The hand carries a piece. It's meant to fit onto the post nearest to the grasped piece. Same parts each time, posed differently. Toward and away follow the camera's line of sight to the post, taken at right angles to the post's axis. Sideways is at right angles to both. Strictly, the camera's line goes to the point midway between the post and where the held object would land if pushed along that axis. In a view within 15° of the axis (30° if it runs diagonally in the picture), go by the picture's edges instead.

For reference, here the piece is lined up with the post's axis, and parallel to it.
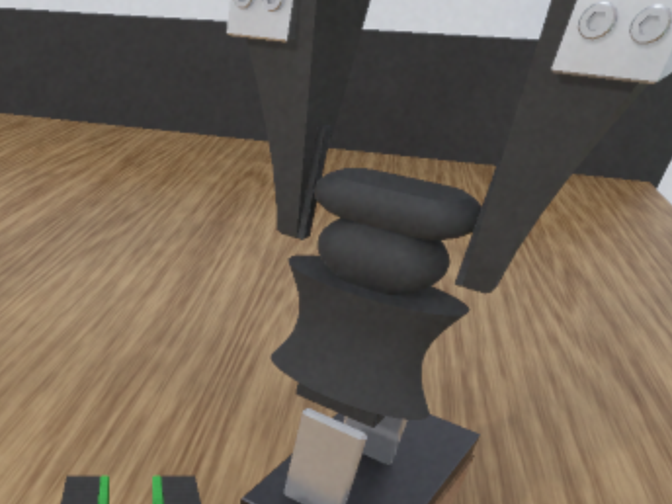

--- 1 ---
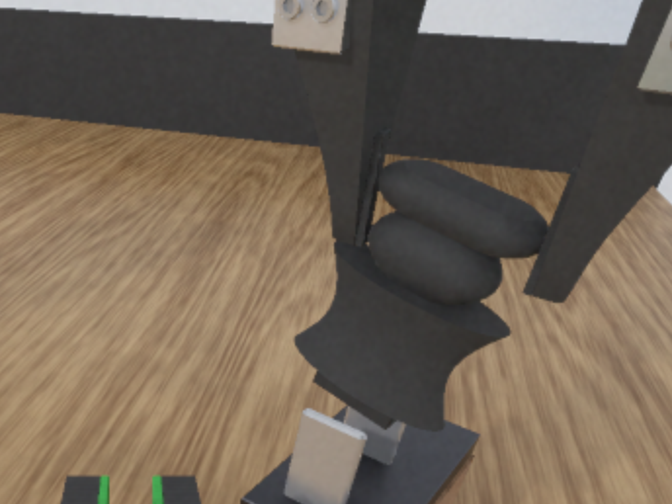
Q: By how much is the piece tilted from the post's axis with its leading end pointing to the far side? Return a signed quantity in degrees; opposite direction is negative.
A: 4
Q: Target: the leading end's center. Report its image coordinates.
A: [354, 400]

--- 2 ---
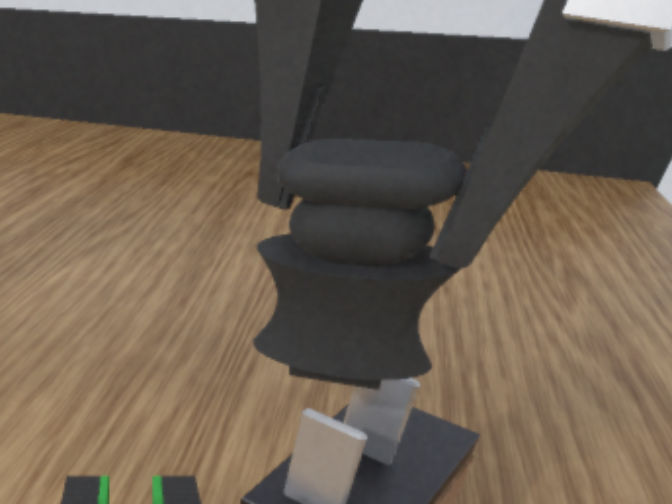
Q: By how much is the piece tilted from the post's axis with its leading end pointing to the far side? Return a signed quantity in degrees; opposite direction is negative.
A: 11
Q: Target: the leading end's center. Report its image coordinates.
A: [335, 374]

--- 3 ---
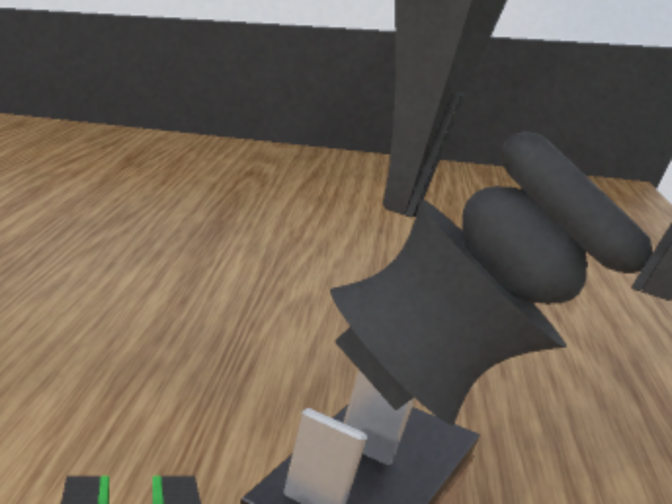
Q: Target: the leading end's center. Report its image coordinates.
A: [368, 373]

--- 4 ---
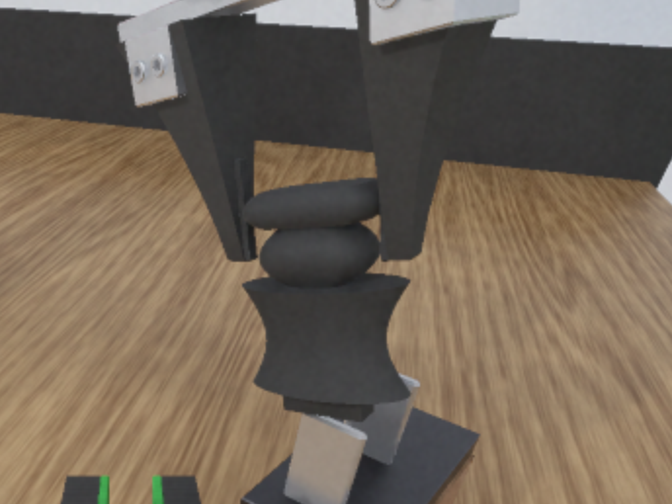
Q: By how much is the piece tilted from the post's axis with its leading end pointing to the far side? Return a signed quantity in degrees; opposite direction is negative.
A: -7
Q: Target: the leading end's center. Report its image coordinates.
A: [327, 410]

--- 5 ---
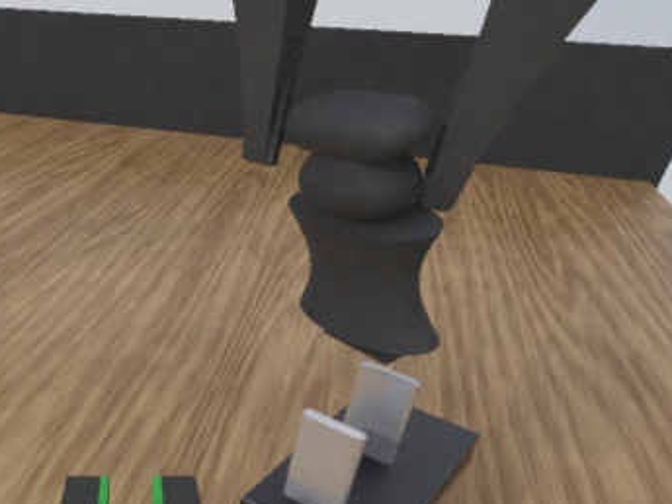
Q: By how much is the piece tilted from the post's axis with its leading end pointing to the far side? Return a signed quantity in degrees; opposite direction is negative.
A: 8
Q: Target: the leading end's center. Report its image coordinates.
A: [364, 342]

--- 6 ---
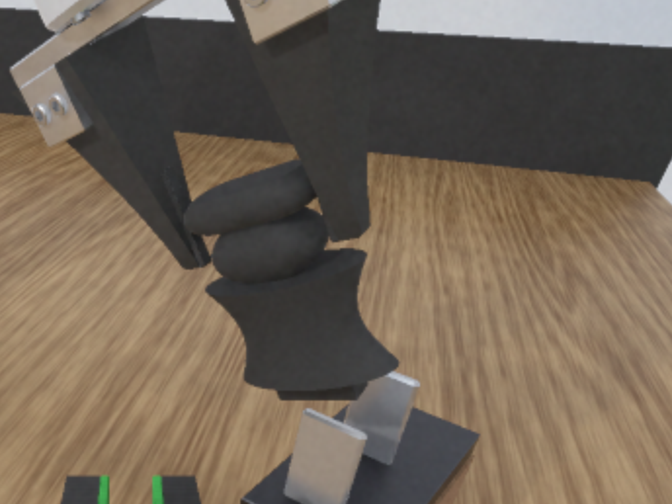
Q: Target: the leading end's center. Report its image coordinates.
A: [322, 392]

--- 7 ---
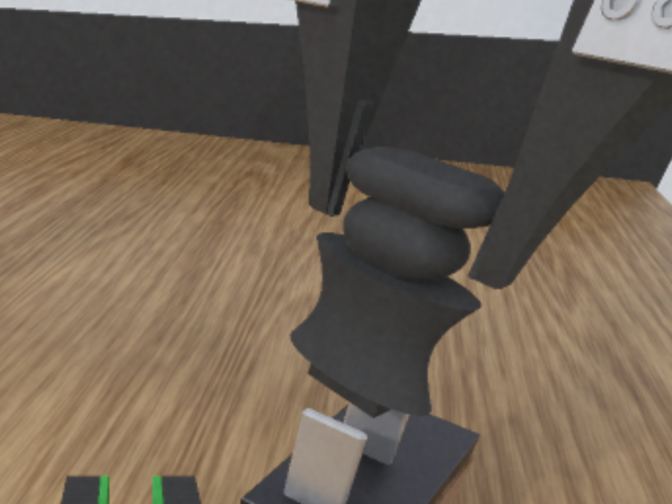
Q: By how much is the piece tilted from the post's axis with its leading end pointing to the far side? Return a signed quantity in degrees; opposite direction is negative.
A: 0
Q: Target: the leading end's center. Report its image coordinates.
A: [347, 391]
